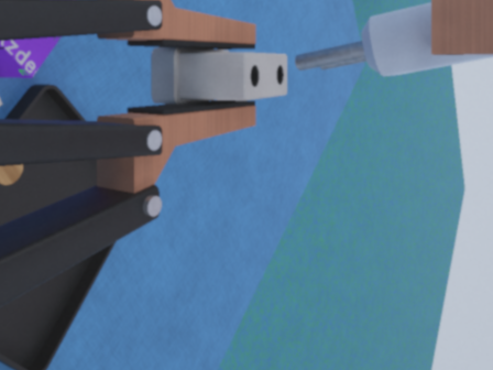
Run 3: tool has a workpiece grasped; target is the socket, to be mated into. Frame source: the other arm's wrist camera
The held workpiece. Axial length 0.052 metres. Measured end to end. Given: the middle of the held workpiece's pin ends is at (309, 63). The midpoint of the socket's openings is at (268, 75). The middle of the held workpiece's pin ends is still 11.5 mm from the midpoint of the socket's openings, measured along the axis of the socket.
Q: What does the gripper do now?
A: Swing the workpiece's rear end 11 degrees down in the image, pivoting on its leading end. Shift the workpiece 4 mm down in the image and 2 mm closer to the camera. Then guide it straight in.
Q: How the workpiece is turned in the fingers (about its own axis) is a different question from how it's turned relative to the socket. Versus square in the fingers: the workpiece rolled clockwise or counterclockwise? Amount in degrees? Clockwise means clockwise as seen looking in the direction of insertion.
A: 0 degrees
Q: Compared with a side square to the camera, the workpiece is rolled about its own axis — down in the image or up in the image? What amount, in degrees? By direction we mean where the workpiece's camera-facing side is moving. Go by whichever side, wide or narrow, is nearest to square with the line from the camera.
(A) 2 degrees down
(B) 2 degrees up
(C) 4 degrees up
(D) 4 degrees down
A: C
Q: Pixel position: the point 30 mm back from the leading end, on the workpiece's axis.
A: (418, 40)
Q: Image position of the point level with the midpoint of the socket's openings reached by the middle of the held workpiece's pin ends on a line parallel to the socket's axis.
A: (271, 63)
